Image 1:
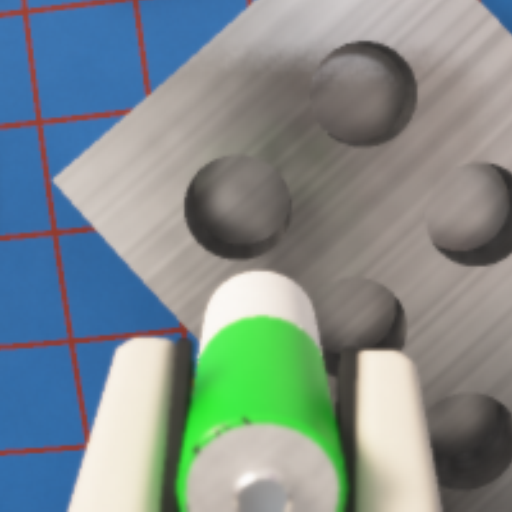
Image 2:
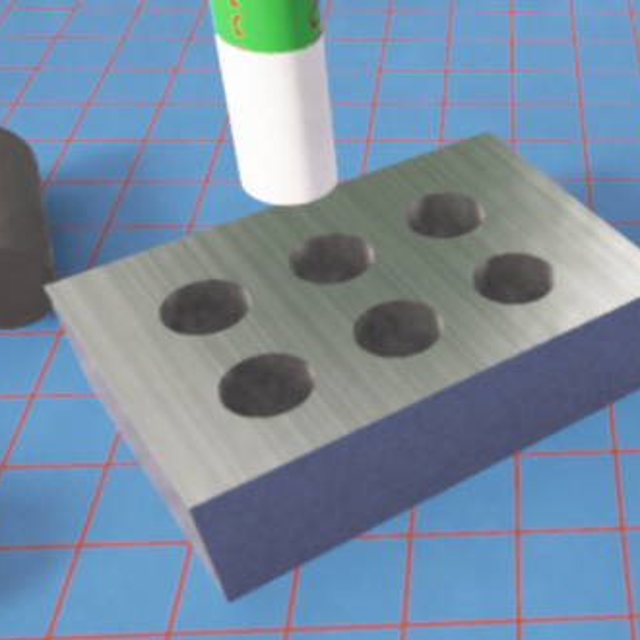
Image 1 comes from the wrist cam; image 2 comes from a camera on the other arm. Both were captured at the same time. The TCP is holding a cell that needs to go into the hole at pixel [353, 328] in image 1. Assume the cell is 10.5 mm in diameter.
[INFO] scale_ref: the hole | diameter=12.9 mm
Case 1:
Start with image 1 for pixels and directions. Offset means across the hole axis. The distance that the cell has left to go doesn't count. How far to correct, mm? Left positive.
-10.5 mm

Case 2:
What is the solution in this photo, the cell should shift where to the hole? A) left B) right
B

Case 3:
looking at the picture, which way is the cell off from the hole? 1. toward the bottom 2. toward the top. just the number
2

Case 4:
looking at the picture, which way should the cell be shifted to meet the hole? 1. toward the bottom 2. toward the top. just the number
1

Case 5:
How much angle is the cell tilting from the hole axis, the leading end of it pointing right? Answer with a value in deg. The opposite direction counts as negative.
-1

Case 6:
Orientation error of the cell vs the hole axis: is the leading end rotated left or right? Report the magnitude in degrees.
1° left

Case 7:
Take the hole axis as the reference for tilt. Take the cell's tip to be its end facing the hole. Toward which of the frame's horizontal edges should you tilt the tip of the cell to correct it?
Toward the bottom edge

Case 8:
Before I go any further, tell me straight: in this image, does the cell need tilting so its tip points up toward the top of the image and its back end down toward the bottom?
No
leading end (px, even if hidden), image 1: (260, 322)
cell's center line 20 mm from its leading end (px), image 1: (260, 382)
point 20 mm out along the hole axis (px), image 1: (363, 364)
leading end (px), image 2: (290, 181)
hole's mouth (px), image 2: (398, 328)
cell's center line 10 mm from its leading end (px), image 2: (279, 100)
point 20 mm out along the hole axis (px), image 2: (380, 210)
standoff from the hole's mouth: 30.3 mm
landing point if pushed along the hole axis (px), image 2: (333, 373)
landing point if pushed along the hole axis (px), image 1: (264, 275)

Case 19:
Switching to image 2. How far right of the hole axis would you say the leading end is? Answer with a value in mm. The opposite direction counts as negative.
-9.9
